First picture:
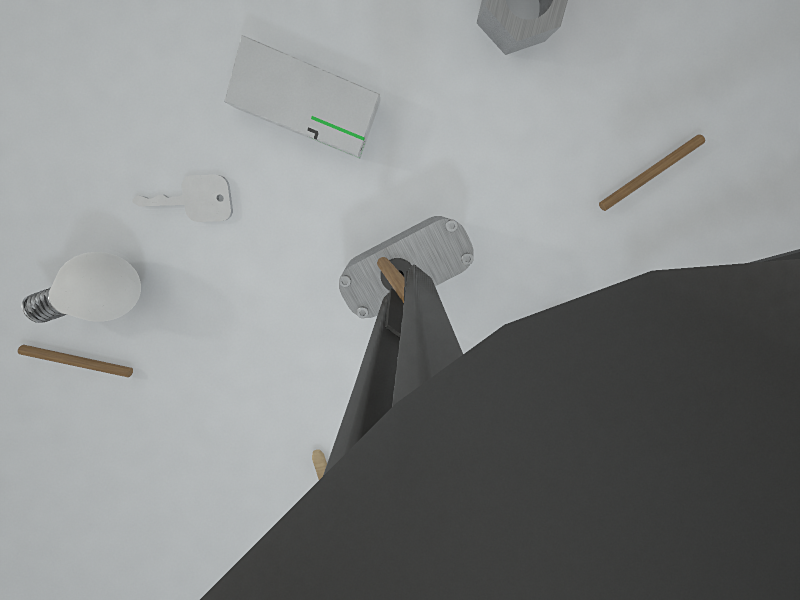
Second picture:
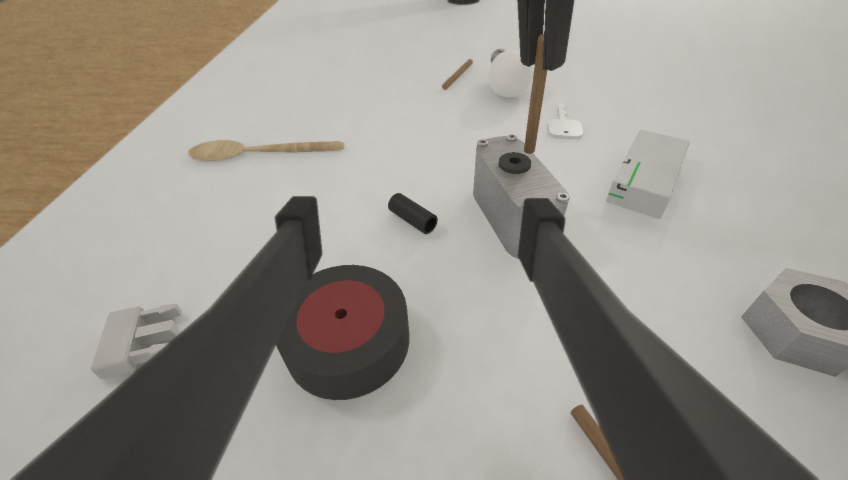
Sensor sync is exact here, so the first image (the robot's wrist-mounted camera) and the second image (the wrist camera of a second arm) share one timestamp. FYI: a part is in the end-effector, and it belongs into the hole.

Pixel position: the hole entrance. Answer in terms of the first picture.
(397, 276)
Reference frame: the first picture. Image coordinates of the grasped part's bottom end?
(383, 262)
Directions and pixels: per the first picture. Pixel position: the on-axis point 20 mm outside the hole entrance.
(398, 284)
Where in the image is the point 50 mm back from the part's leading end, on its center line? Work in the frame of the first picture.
(402, 287)
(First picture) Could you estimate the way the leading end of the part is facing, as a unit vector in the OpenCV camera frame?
[-0.19, -0.28, 0.94]
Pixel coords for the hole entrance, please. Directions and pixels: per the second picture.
(515, 160)
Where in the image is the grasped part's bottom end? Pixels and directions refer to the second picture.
(529, 150)
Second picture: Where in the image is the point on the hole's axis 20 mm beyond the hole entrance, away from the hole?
(519, 128)
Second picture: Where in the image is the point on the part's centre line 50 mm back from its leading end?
(540, 68)
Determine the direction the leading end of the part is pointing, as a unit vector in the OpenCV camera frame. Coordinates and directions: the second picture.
[0.09, 0.60, 0.79]
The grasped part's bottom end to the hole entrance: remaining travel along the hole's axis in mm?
2.4 mm
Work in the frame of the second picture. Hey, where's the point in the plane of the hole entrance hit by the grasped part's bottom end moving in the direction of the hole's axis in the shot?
(528, 154)
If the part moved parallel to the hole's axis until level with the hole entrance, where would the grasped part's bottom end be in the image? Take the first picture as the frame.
(383, 262)
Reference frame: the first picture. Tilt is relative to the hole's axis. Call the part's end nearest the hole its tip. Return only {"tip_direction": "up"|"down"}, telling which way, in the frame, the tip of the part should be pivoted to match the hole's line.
{"tip_direction": "down"}
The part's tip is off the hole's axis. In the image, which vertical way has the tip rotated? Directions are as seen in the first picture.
Up
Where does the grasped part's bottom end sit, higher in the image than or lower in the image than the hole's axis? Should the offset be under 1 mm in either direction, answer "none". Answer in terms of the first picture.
Higher
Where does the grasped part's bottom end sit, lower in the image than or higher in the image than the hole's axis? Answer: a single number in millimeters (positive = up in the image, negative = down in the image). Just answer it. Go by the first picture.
7.3
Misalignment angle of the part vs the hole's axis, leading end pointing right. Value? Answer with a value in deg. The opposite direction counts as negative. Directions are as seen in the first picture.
-9
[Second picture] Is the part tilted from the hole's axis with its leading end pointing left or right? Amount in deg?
Right, 2°
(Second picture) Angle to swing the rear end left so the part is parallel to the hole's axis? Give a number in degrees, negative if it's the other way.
-2
